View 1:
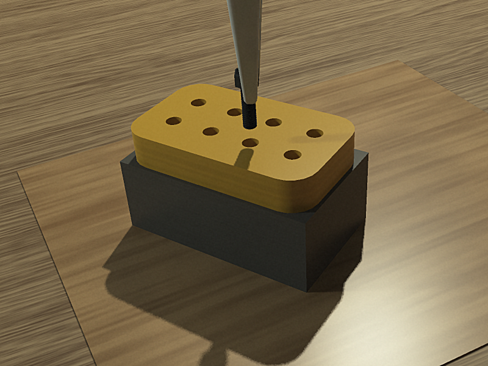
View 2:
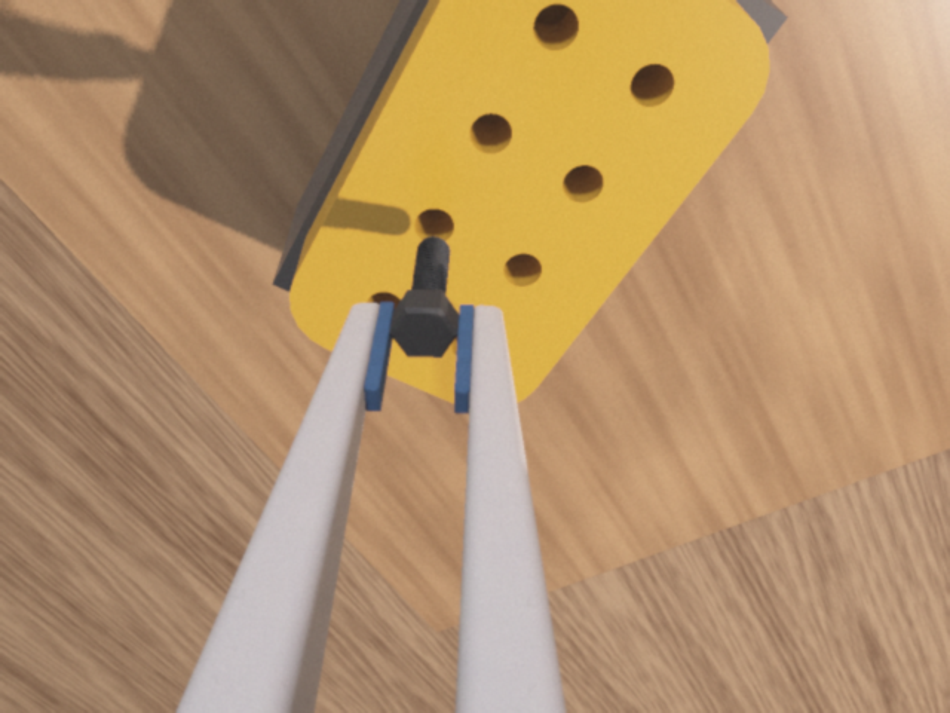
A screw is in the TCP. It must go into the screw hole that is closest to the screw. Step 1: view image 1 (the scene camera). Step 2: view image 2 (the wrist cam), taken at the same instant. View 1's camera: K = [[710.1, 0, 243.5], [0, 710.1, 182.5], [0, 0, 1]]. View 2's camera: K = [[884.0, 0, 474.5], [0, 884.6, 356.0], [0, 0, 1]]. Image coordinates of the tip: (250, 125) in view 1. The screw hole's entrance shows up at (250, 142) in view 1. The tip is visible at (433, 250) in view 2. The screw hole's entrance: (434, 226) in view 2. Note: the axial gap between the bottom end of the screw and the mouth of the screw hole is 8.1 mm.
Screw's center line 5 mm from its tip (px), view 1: (249, 115)
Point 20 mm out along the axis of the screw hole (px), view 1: (247, 100)
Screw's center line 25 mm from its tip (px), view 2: (423, 332)
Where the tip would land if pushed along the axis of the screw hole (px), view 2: (434, 228)
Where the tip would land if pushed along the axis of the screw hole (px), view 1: (251, 142)
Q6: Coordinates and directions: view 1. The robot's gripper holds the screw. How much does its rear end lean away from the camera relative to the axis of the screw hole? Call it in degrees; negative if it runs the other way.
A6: -2
